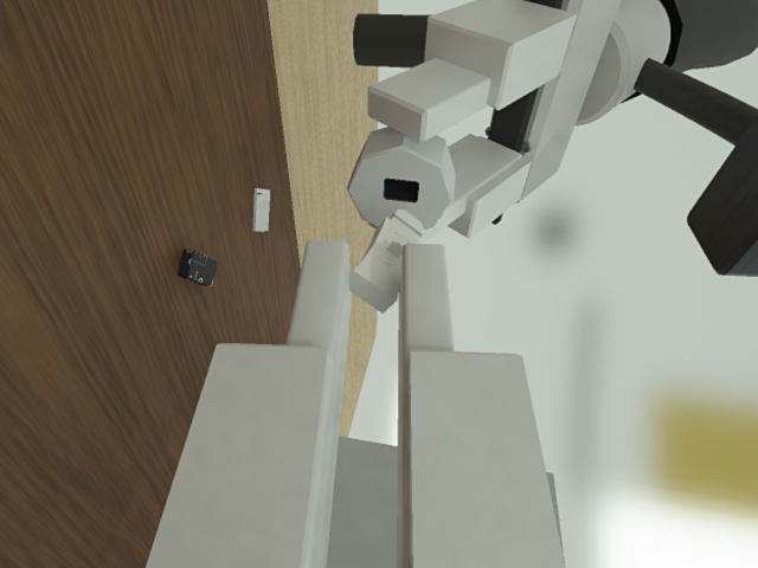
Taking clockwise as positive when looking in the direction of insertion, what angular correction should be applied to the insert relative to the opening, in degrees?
-28.6°
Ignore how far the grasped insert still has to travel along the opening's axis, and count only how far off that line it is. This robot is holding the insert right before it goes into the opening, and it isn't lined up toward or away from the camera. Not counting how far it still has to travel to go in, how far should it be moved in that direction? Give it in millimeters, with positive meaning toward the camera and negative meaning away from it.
+1.2 mm
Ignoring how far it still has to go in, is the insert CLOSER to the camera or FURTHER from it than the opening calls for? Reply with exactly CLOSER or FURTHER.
FURTHER
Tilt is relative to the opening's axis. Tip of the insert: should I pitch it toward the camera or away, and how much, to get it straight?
Toward, 2.3°
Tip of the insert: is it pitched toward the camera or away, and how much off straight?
Away, 2.3°
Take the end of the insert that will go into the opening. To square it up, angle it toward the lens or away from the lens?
Toward the lens
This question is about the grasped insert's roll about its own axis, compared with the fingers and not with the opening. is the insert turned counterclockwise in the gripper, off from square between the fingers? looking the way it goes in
no
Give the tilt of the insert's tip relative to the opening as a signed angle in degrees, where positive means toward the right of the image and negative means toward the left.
+11.0°
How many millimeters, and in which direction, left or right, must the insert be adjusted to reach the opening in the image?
4.0 mm, left
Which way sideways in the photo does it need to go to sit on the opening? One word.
left
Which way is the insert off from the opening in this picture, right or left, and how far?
Right, 4.0 mm
